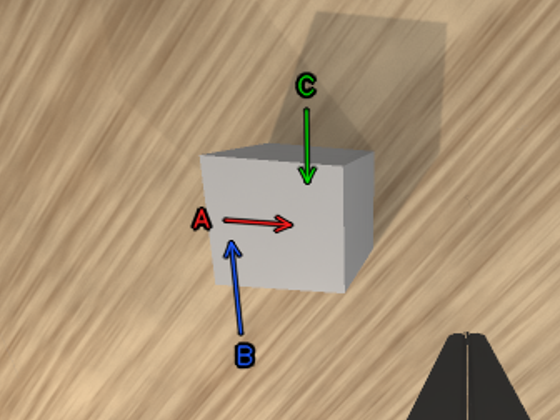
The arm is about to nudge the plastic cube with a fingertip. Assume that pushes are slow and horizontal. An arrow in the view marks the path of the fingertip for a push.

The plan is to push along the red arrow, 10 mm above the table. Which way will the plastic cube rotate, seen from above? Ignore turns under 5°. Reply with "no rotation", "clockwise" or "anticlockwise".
anticlockwise
